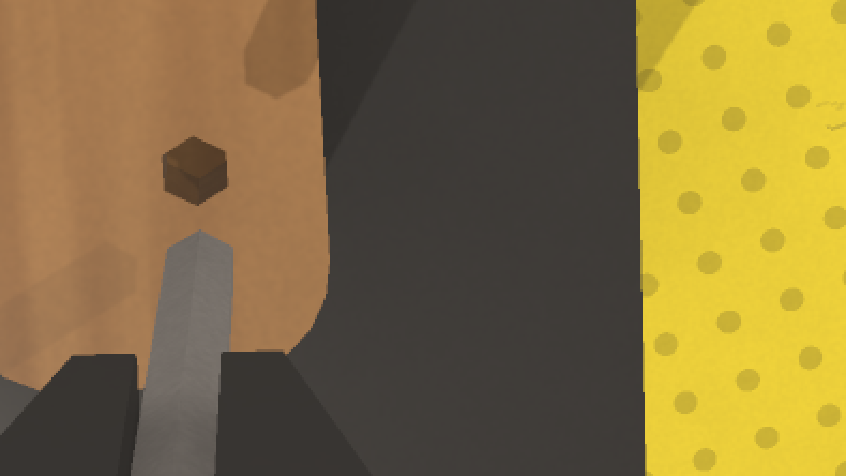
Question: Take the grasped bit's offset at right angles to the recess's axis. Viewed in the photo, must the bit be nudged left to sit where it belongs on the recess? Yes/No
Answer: Yes
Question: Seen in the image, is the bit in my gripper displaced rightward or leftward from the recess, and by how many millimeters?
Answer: Rightward, 1 mm
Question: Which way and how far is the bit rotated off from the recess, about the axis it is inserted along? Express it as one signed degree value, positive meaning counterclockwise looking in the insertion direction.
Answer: -3°
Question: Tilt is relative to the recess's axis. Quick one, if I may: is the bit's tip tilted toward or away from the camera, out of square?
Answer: Away
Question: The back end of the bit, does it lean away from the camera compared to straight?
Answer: No
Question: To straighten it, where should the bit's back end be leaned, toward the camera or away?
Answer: It should be leaned away from the camera.
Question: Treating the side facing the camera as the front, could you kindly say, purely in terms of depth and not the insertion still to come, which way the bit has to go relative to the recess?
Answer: Toward the front
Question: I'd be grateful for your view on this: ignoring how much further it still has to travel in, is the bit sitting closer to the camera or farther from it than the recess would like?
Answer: farther
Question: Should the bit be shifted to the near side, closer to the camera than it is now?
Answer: Yes
